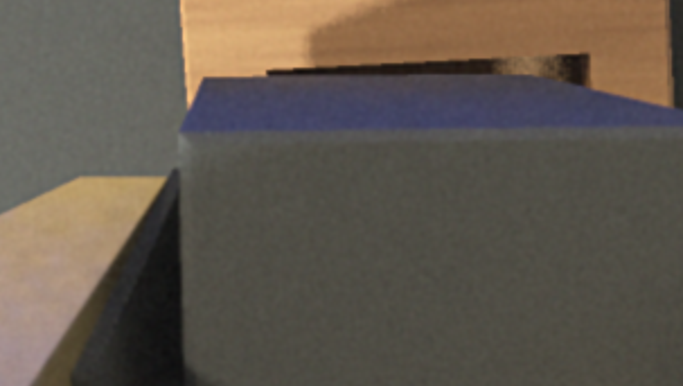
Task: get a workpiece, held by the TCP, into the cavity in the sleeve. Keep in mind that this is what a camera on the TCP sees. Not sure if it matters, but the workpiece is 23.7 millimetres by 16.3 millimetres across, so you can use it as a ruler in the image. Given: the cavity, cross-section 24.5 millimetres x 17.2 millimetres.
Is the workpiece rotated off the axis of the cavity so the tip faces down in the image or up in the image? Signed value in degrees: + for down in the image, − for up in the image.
1
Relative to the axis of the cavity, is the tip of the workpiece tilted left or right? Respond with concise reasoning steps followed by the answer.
Tip at x=369, y=186
50 mm back along its center line: x=446, y=290
If it were straight, that would be at x=286, y=305
The difference has a component of 159.1 px right
At about 21.47 px/mm, that's 159.1 / 21.47 = 7.4 mm
Its rear end leans asin(7.4 / 50) = 9° that way, so its tip points left
=> Left
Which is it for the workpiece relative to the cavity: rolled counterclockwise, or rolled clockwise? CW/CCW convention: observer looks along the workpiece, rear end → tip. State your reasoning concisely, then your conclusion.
Across its tip, its midline runs from x=212, y=189 to x=522, y=184
Matched to the cavity, that would run from x=212, y=197 to x=522, y=176
So it's rolled about 3° clockwise
=> Clockwise
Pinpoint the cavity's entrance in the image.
x=434, y=174
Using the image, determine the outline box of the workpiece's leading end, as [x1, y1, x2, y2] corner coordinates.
[209, 80, 522, 294]
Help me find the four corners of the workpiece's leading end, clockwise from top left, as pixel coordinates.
x=209, y=82, x=522, y=80, x=522, y=286, x=214, y=294
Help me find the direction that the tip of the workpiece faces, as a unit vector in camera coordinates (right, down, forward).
[-0.15, -0.13, 0.98]
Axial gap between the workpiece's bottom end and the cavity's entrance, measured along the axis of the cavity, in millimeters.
Unclear when looking along the axis: about 1 to 16 mm. A side view would settle it.
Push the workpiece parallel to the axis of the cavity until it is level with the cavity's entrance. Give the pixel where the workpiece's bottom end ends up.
x=374, y=179
